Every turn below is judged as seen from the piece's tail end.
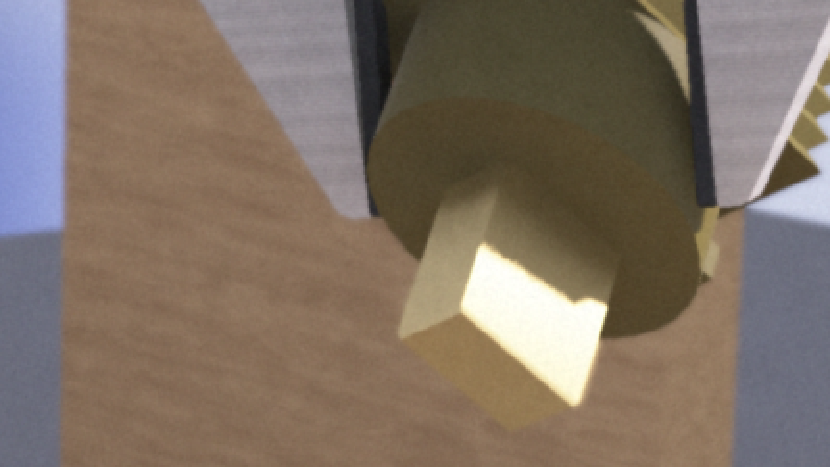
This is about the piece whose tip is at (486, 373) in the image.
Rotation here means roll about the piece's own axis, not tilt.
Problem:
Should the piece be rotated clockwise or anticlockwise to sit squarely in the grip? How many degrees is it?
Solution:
anticlockwise, 28 degrees

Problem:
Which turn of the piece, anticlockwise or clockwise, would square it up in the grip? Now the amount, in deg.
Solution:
anticlockwise, 28 degrees
